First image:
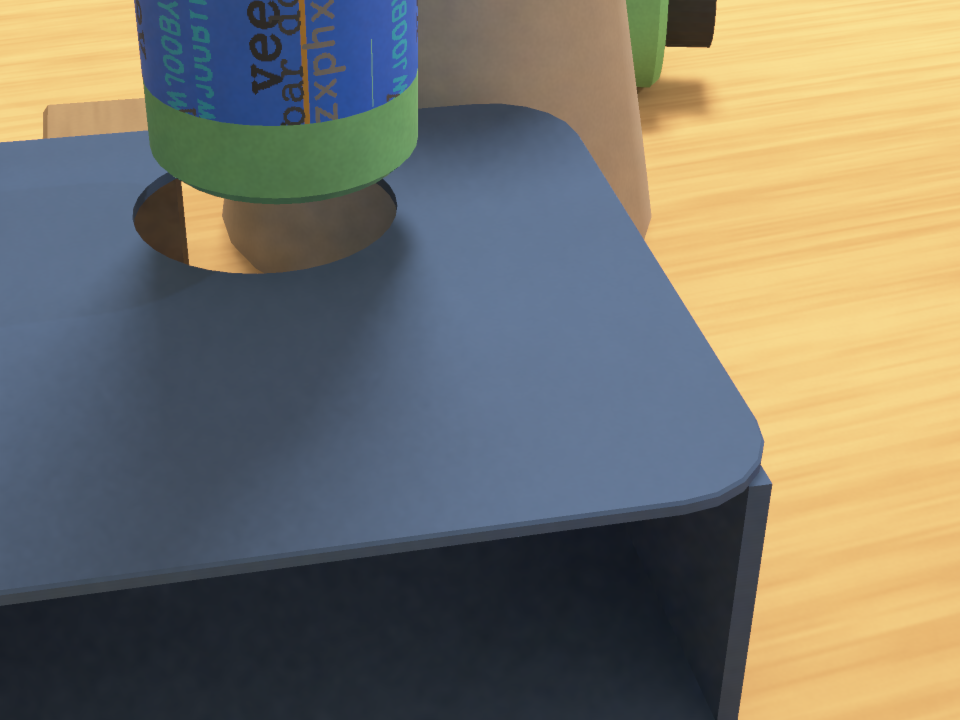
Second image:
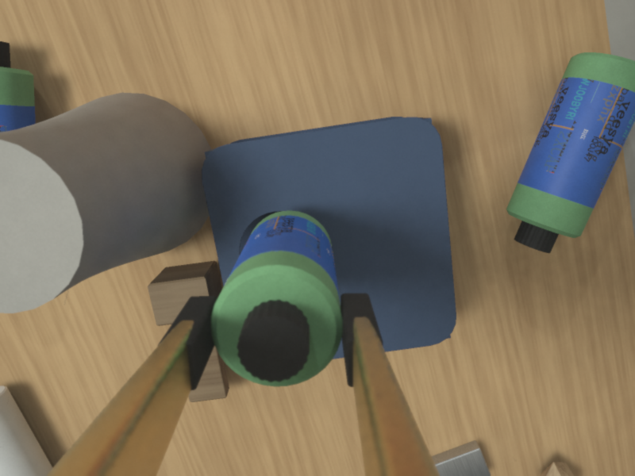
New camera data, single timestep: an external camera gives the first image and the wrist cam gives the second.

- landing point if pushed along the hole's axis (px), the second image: (291, 244)
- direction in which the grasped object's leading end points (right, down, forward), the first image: [-0.02, 0.83, 0.56]
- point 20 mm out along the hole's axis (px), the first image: (258, 86)
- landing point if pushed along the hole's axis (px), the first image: (289, 222)
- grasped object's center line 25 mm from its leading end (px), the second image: (287, 267)
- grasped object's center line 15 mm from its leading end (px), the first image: (280, 52)
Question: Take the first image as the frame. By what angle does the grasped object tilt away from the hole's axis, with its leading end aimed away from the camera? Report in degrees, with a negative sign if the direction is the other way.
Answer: 0
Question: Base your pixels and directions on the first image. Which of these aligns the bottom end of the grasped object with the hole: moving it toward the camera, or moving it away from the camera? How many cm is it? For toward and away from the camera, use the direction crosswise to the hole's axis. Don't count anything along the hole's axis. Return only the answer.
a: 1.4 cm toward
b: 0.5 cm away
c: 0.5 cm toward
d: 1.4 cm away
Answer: b
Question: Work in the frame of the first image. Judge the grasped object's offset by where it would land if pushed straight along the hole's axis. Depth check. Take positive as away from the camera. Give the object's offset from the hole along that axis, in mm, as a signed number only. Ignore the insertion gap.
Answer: -5
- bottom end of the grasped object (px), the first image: (285, 147)
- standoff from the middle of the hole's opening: 1.2 cm
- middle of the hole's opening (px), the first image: (265, 206)
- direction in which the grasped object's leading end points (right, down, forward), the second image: [-0.01, -0.24, 0.97]
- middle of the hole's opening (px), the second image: (280, 251)
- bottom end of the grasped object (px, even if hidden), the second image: (289, 251)
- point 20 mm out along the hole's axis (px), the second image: (277, 264)
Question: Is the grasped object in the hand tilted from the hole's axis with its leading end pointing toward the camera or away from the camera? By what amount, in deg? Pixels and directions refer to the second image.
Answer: 0°
